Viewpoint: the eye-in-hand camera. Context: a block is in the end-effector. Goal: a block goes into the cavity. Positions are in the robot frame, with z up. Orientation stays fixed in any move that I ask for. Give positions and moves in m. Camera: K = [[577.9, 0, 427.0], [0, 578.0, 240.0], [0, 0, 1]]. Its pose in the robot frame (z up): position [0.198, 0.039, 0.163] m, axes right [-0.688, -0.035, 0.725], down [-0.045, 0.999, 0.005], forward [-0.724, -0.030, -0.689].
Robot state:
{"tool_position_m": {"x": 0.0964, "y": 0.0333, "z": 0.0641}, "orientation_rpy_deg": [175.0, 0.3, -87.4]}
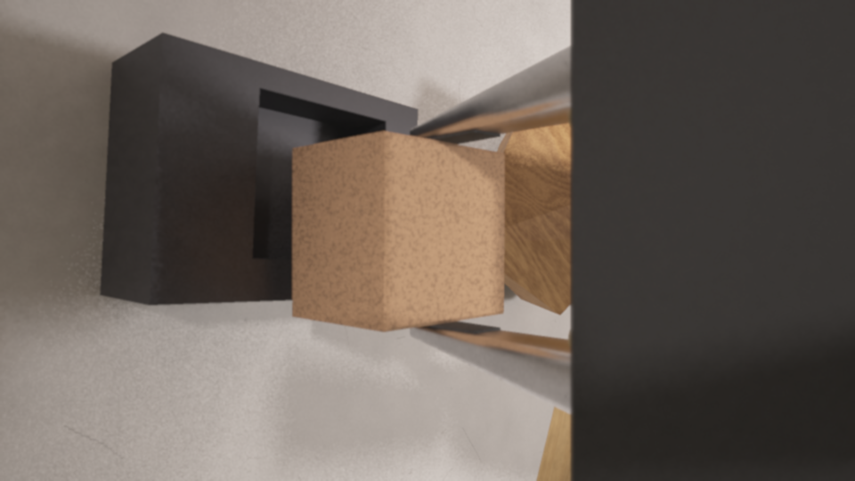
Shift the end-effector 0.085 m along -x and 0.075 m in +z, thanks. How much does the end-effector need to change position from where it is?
{"x": -0.0850, "y": 0.0000, "z": 0.0750}
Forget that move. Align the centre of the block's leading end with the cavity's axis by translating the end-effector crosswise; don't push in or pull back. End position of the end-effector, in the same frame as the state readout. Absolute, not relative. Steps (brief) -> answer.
Now at {"x": 0.0964, "y": 0.0333, "z": 0.0641}
Move by {"x": 0.0064, "y": -0.0136, "z": 0.0000}
x: 0.0964 + 0.0064 = 0.1028
y: 0.0333 - 0.0136 = 0.0197
z: 0.0641 + 0.0000 = 0.0641
=> {"x": 0.1028, "y": 0.0197, "z": 0.0641}
